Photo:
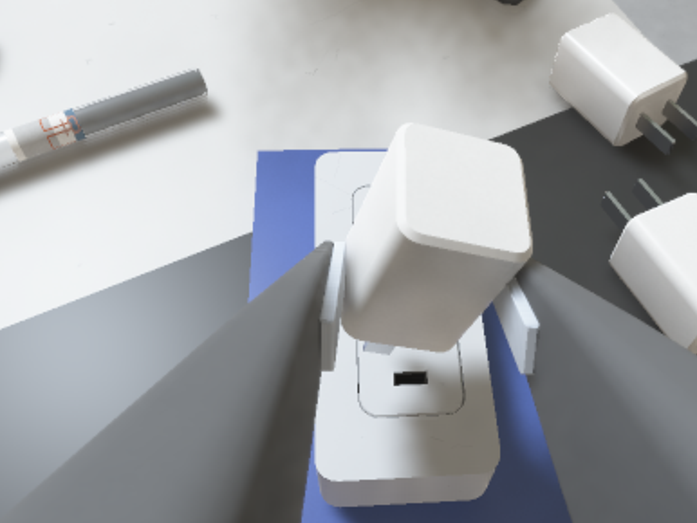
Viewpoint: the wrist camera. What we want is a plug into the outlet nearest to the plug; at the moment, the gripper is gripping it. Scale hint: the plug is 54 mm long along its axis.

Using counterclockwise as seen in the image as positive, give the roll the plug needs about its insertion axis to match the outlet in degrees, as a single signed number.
4

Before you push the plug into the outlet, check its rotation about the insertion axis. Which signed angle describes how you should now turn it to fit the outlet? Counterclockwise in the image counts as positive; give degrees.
+4°

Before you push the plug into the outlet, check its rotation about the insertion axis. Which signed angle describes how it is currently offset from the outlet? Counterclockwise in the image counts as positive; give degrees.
-4°

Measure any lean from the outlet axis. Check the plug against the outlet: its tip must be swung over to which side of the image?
Right

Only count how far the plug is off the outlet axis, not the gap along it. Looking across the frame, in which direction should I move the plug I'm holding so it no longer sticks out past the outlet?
To the right.

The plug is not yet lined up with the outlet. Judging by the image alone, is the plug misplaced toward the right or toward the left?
Toward the left

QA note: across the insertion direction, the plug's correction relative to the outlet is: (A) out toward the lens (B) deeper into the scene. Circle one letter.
B

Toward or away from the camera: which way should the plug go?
Away from the camera

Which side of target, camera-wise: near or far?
Near.
